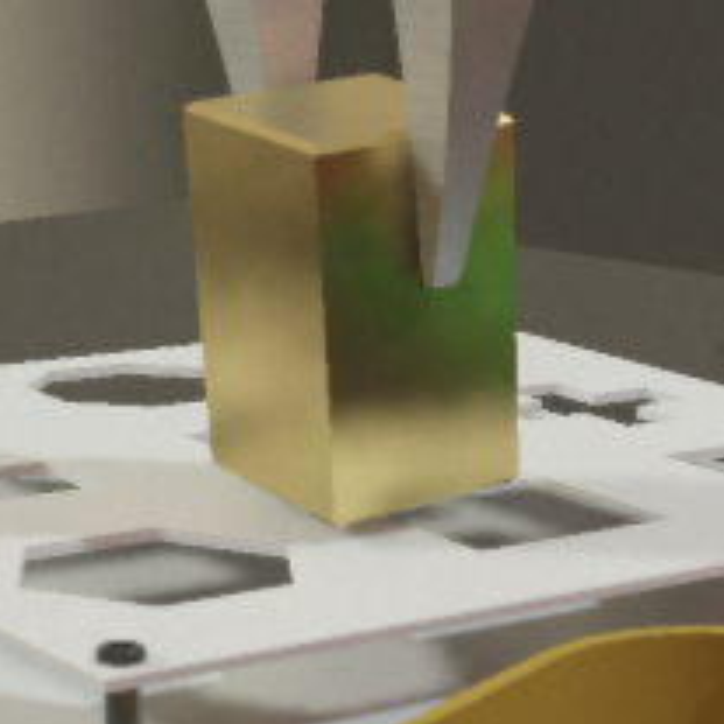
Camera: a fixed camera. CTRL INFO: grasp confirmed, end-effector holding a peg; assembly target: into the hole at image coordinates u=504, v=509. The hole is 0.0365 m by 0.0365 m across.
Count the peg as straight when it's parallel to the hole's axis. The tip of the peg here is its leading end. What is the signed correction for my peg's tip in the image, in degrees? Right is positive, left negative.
-2°
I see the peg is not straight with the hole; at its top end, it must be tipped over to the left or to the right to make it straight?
It must be tipped to the right.
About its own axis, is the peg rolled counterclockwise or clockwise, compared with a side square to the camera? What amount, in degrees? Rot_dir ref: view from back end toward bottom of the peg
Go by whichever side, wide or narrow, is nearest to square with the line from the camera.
counterclockwise, 34°
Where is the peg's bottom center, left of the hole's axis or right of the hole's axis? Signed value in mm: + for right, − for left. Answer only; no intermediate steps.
-22.3
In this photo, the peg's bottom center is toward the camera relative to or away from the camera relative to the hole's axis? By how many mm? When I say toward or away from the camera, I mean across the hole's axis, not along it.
Can't tell exactly from this view: probably between 9.0 mm toward and 1.0 mm away. A closer look or another angle would help.
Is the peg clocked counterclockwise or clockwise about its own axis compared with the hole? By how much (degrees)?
0°
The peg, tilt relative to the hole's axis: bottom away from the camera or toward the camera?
away
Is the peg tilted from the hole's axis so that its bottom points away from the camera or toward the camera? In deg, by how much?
away, 7°
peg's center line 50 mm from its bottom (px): (349, 155)
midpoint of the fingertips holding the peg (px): (361, 265)
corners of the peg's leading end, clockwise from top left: (222, 470), (390, 428), (508, 482), (337, 528)
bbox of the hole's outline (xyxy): [346, 473, 663, 549]
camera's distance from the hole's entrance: 44.3 cm
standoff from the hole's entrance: 5.2 mm
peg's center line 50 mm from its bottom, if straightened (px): (360, 148)
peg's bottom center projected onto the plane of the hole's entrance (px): (365, 508)
